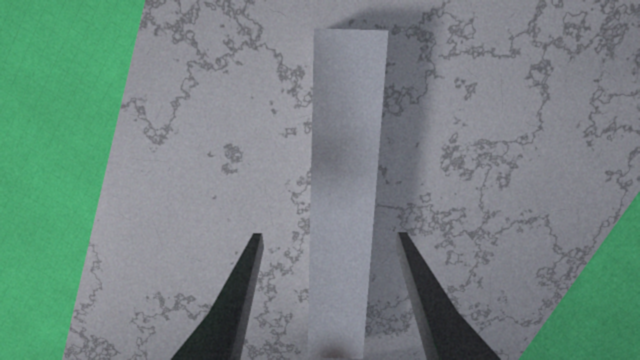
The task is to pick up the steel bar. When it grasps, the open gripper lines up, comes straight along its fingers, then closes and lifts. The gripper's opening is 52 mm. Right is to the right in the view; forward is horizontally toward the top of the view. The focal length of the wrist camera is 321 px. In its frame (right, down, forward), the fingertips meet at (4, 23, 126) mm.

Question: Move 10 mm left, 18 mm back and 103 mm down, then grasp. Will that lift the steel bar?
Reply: No.

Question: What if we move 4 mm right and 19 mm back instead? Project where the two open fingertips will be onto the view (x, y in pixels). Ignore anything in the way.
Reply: (275, 281) and (403, 280)

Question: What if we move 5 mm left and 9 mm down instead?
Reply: (255, 229) and (379, 228)
